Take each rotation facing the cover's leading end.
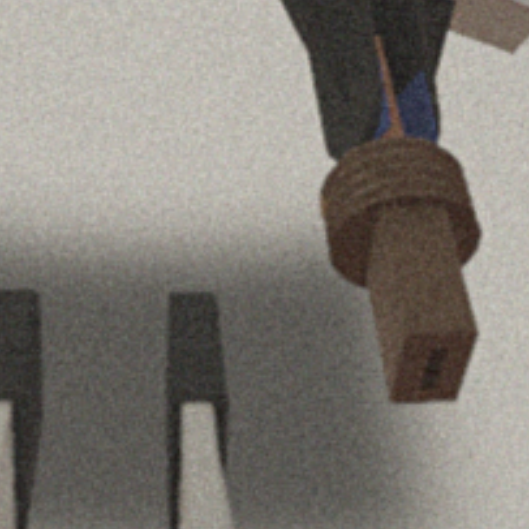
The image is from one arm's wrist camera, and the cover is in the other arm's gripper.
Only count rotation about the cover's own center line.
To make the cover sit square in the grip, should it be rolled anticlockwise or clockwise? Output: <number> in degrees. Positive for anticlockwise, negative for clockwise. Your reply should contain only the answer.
-25

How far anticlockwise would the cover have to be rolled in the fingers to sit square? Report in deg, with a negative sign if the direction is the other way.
-25
